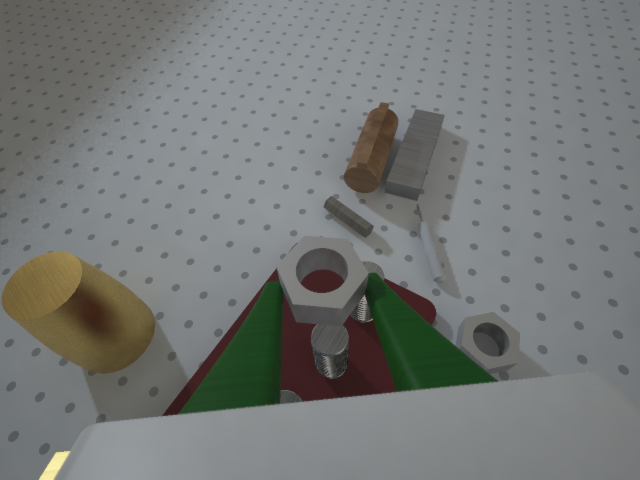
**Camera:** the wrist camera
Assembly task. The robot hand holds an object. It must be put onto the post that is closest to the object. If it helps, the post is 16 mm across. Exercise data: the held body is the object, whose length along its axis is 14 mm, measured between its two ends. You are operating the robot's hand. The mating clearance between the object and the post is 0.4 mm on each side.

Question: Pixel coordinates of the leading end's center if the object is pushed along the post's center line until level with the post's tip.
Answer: (325, 323)
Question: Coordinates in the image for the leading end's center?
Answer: (322, 290)
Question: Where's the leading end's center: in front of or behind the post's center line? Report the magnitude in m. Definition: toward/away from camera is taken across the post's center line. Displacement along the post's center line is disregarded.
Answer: 0.0060 m behind
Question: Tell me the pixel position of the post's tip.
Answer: (329, 336)
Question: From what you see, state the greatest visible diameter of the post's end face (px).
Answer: 35
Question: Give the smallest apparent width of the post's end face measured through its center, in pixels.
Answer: 34
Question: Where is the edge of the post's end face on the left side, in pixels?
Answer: (312, 338)
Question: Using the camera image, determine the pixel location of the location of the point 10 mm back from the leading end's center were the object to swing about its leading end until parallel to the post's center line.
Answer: (321, 276)
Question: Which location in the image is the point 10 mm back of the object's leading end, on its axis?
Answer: (322, 275)
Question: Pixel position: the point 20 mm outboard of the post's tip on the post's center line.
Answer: (328, 317)
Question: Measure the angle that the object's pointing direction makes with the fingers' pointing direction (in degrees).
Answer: 60
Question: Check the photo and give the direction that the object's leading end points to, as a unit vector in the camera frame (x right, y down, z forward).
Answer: [0.03, 0.59, 0.81]
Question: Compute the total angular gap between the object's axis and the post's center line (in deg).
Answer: 2
